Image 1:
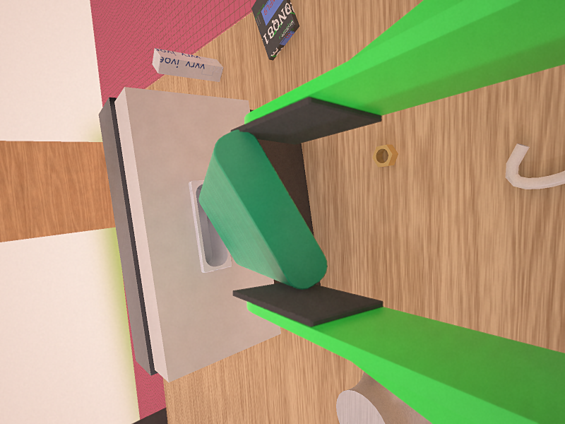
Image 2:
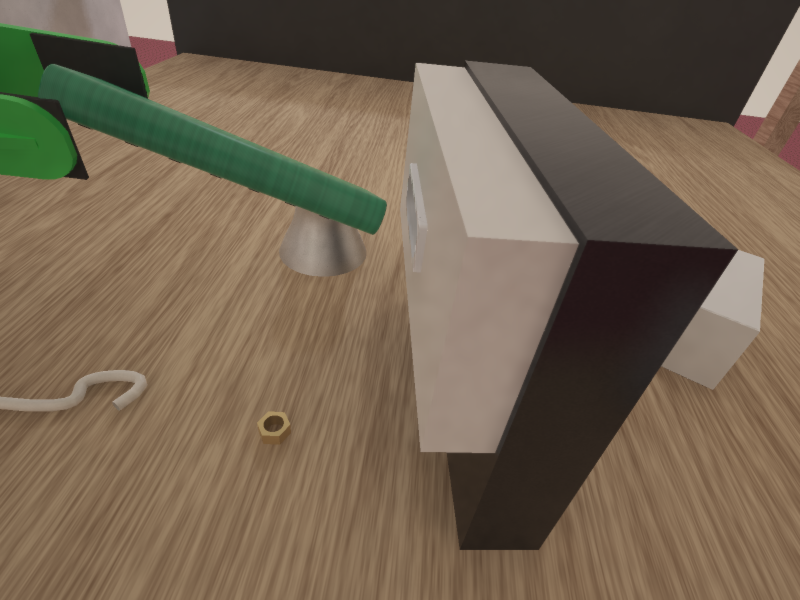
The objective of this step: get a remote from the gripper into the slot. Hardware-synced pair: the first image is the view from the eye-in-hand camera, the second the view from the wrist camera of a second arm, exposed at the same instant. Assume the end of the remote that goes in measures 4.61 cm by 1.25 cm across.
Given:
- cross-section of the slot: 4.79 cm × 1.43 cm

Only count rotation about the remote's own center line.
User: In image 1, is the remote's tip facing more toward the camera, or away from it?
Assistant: away
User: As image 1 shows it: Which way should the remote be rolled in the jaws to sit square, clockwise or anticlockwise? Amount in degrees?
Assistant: 30° clockwise
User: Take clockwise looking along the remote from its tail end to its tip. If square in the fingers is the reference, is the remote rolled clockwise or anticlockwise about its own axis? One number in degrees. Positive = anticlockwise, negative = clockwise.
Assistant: 30
